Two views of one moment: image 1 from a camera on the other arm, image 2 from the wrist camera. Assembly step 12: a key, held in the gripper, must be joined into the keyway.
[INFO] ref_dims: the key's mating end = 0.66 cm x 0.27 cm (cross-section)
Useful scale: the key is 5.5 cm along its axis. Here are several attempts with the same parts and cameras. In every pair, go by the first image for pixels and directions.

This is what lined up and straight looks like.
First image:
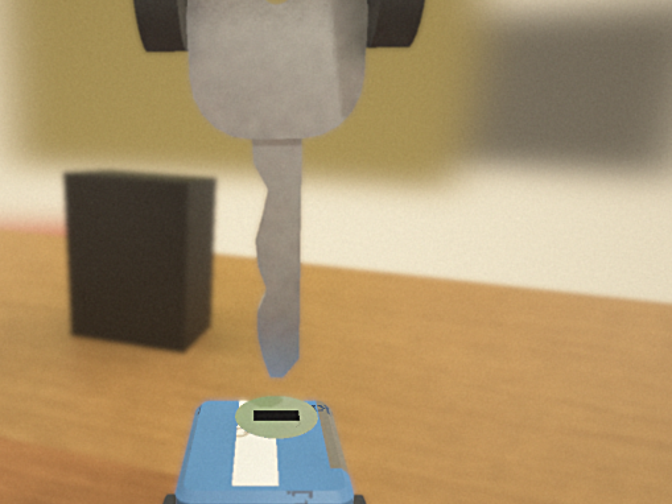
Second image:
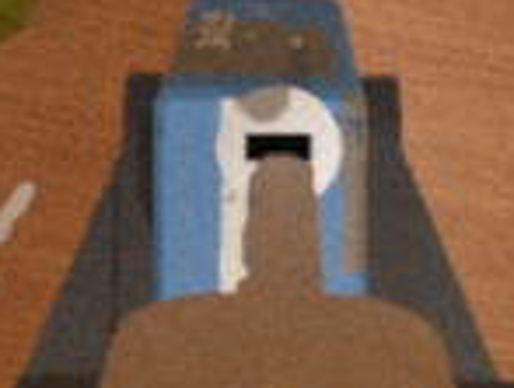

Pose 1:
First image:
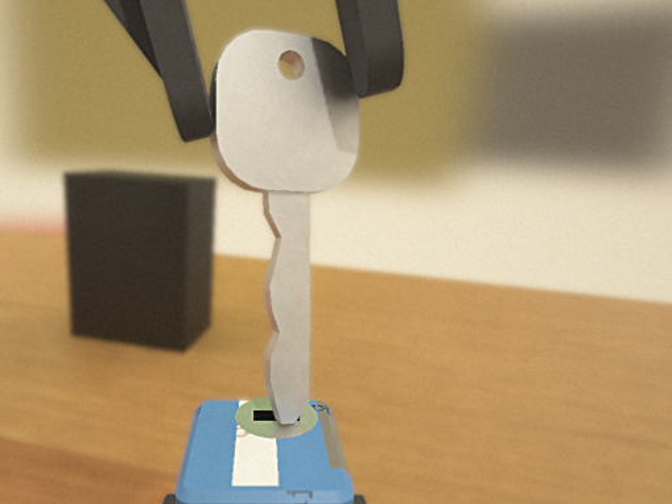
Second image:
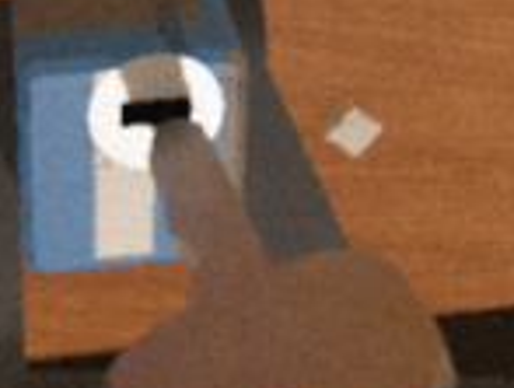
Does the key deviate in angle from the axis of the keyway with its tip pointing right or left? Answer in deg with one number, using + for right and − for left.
0
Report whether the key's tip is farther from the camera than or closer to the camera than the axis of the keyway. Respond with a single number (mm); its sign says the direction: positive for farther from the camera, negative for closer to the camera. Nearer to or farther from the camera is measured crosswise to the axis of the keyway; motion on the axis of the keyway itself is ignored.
-2.3
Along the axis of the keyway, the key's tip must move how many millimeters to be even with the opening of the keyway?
0.5 mm

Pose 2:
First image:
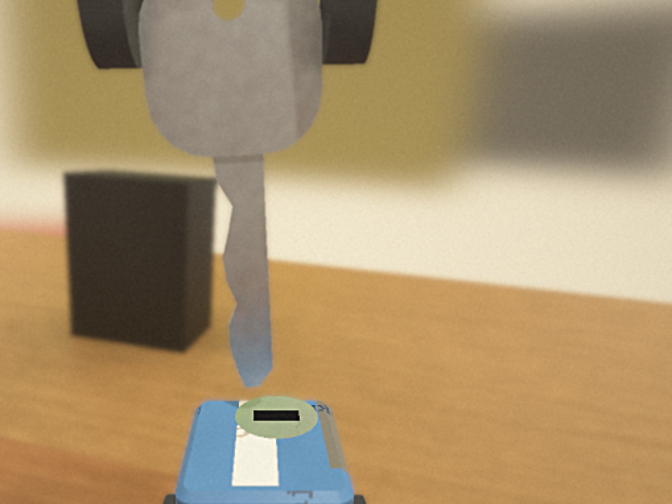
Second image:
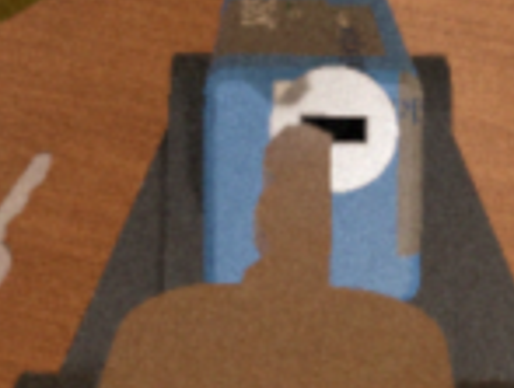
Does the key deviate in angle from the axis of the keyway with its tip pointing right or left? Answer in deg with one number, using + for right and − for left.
2
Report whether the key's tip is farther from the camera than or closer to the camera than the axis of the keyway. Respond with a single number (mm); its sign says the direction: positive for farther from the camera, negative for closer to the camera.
0.8
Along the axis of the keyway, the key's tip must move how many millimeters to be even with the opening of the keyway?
5.2 mm

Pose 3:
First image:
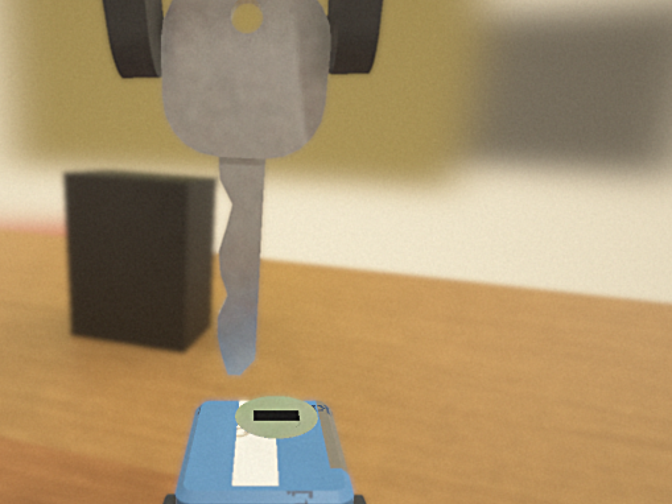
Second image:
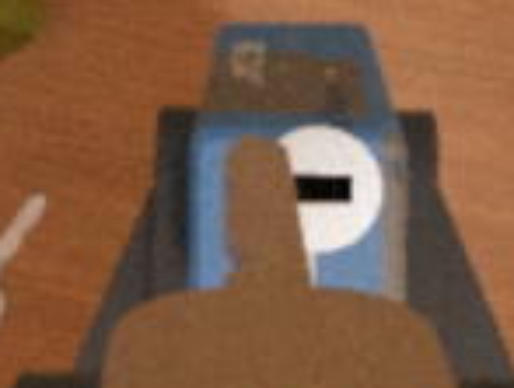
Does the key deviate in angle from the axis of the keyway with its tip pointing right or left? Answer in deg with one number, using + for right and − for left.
-3
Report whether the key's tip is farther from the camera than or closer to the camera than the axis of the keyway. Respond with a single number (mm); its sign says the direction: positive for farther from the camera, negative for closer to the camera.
5.6
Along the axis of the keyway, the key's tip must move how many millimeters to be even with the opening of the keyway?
4.8 mm

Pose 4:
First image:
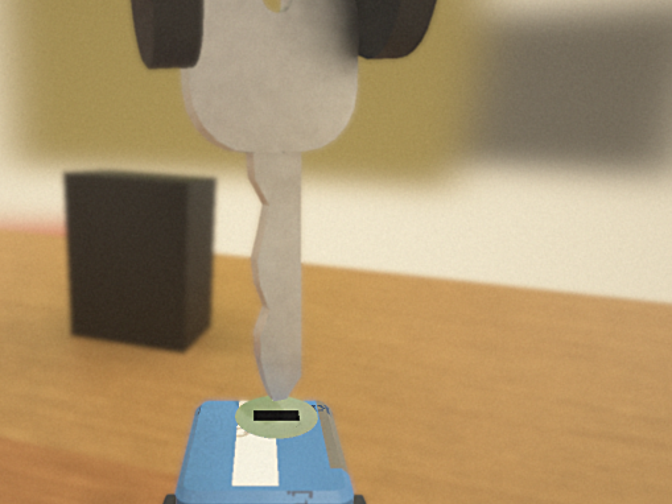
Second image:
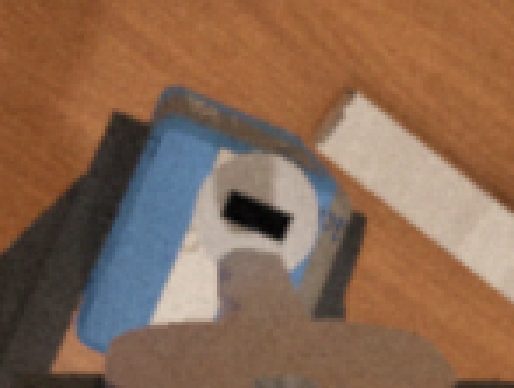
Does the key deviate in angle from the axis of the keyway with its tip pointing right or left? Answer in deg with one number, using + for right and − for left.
1
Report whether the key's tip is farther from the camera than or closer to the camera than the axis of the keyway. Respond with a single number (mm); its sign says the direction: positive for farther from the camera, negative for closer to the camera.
-3.9
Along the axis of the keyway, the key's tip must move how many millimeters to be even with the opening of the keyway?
5.4 mm

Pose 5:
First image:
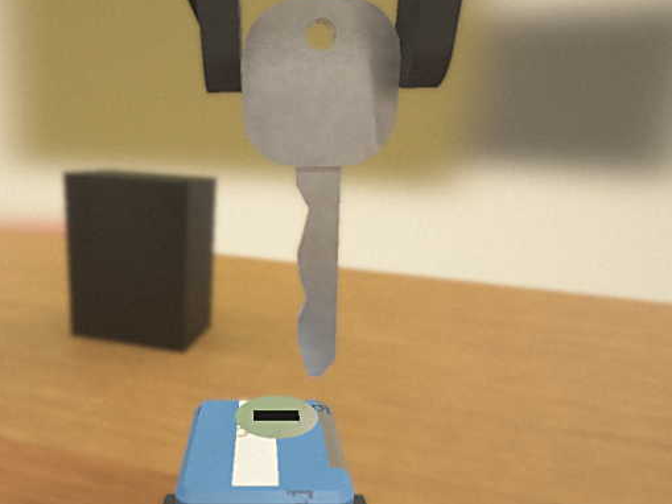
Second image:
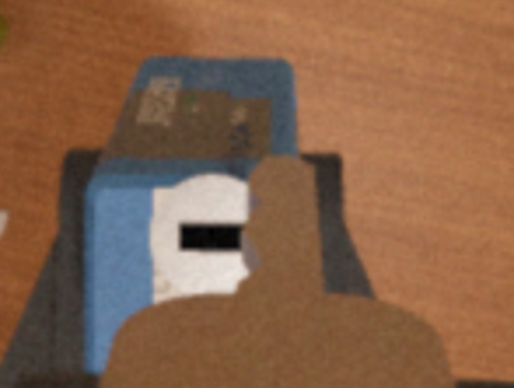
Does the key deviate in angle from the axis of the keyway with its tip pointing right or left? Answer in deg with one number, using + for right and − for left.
0
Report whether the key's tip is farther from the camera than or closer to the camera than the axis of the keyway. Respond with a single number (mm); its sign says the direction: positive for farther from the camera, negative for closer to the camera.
8.5
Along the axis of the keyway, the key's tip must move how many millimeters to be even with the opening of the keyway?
3.3 mm
